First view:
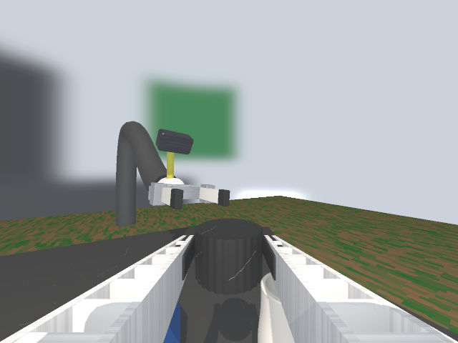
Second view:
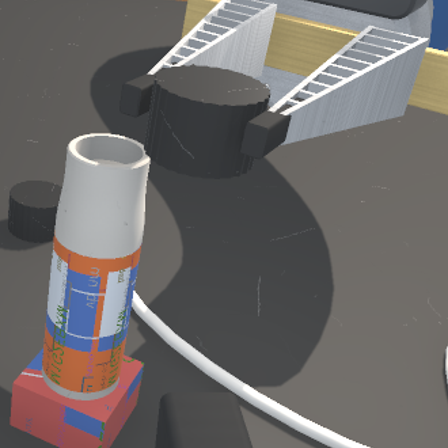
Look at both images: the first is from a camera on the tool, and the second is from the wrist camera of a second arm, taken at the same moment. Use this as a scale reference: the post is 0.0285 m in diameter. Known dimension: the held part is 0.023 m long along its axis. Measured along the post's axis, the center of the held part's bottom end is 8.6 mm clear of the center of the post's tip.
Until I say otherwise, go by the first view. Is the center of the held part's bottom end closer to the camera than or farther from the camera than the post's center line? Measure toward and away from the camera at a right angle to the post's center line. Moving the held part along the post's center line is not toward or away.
Closer

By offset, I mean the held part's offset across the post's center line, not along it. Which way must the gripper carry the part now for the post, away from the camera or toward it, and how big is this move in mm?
Away from the camera, 7 mm.

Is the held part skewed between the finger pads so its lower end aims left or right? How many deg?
0°

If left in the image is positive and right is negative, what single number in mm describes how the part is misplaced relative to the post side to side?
+31 mm

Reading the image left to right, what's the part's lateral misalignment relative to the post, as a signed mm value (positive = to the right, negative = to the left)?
-31 mm
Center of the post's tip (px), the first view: (287, 285)
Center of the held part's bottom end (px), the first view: (228, 271)
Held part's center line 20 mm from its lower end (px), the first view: (228, 233)
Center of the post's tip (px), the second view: (109, 149)
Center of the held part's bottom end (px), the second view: (198, 154)
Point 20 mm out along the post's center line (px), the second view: (116, 94)
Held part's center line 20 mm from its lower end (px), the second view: (210, 94)
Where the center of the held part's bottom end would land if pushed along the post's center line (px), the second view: (193, 178)
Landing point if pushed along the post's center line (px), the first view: (228, 287)
